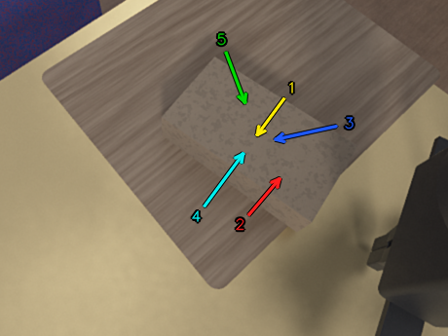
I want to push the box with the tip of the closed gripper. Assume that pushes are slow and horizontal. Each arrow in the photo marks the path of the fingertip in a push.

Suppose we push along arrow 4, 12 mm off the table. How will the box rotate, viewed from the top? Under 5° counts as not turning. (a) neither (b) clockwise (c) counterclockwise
a
